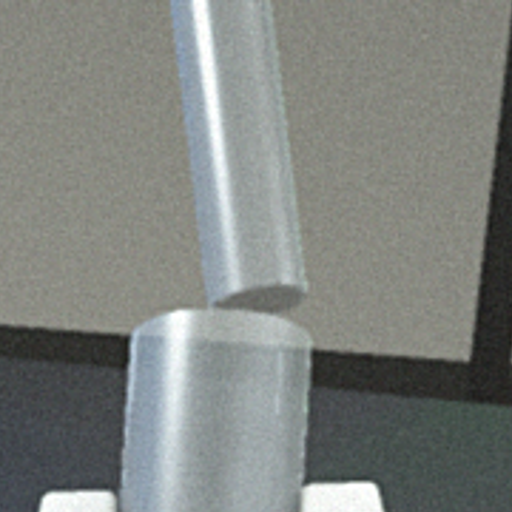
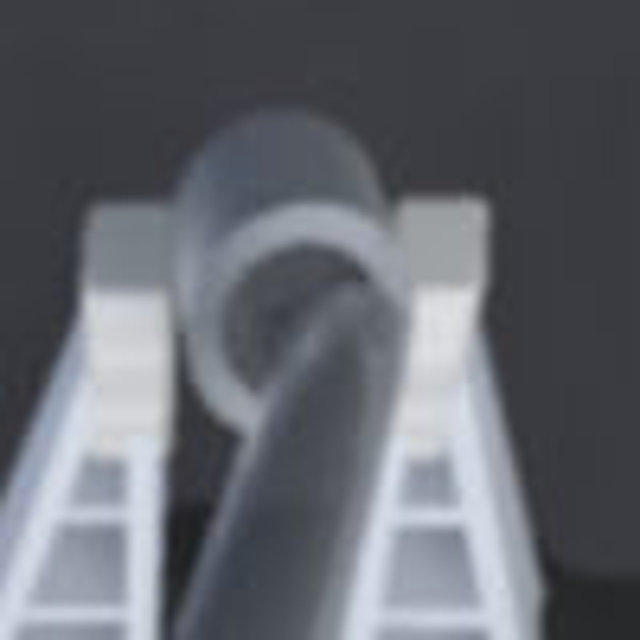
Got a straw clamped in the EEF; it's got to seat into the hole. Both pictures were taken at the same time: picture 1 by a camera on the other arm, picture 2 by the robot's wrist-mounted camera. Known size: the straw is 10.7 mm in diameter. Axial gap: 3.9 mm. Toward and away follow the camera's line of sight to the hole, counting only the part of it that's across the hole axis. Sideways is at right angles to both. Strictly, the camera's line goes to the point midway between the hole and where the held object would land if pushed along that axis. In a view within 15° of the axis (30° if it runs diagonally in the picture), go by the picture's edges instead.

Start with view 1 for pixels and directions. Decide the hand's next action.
Swing the straw's rear end 10° to the right, pivoting on its leading end. Move the straw 4 mm to the left. Then push it straight in.
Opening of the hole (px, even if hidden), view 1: (220, 341)
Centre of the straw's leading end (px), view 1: (257, 303)
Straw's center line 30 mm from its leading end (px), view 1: (224, 37)
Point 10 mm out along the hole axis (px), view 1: (226, 251)
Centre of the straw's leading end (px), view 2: (347, 348)
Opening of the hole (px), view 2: (300, 325)
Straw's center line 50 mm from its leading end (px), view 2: (280, 570)
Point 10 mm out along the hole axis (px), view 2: (309, 361)
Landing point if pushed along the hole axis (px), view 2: (343, 335)
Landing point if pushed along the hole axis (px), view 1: (254, 339)
